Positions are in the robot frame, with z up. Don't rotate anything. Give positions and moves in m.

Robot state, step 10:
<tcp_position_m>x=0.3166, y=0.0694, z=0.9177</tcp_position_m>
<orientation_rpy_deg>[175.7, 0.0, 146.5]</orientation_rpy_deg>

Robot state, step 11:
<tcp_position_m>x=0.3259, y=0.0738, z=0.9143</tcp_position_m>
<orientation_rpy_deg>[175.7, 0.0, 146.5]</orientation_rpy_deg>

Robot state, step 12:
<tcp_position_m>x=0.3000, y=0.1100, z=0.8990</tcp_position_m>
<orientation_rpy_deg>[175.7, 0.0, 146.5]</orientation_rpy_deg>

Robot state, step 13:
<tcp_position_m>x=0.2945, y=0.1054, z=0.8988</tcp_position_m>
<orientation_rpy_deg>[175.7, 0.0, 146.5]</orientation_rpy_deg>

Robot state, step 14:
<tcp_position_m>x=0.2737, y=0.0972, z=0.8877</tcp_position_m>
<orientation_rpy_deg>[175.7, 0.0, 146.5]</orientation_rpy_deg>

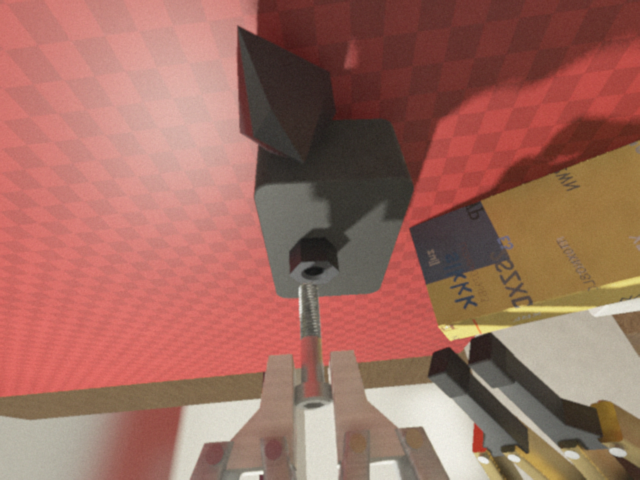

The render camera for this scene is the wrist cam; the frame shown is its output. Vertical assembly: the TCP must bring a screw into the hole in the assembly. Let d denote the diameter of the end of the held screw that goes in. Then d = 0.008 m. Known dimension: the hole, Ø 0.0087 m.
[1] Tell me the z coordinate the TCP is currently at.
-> 0.8877 m
